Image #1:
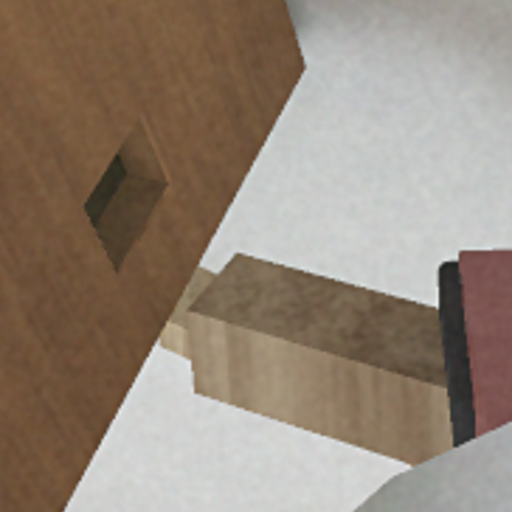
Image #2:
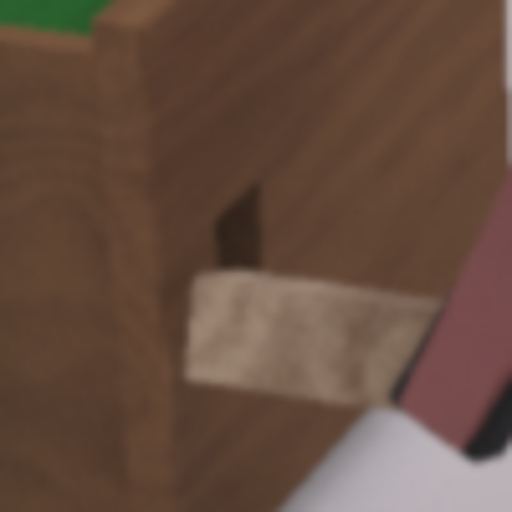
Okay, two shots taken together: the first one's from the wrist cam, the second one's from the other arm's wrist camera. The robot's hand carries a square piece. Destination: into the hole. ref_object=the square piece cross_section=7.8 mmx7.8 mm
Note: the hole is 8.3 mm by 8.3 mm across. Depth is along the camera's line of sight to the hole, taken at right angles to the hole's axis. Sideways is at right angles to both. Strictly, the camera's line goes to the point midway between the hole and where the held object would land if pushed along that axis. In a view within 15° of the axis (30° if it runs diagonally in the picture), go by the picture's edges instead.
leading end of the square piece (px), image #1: (215, 321)
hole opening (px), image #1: (130, 194)
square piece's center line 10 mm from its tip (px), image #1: (327, 355)
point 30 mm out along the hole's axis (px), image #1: (507, 294)
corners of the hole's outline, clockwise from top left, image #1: (141, 116), (170, 184), (118, 273), (85, 205)
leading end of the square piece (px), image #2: (210, 324)
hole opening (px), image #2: (241, 250)
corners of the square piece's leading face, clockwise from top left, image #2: (194, 276), (235, 269), (227, 370), (185, 379)
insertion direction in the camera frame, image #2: [-0.92, -0.20, 0.33]
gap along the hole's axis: 3.8 mm
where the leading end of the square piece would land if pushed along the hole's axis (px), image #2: (165, 317)
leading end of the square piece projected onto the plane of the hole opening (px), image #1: (174, 309)
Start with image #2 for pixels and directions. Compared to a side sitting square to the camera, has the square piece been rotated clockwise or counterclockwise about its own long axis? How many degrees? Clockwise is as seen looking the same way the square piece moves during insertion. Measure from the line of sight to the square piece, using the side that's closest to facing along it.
8 deg counterclockwise
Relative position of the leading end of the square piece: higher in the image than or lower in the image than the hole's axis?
lower
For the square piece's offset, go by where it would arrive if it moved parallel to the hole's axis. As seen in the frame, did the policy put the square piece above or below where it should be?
Below
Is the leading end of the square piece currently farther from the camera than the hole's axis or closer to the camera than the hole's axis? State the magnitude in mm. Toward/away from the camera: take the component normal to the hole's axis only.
12.8 mm closer
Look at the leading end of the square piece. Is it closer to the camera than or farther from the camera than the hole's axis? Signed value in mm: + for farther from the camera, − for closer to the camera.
-12.8
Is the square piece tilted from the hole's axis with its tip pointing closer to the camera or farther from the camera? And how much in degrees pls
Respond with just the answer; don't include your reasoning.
0 deg
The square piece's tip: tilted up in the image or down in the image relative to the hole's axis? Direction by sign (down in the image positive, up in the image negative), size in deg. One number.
0
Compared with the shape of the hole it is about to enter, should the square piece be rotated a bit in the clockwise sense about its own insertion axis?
No
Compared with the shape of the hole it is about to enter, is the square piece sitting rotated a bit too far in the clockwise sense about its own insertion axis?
Yes
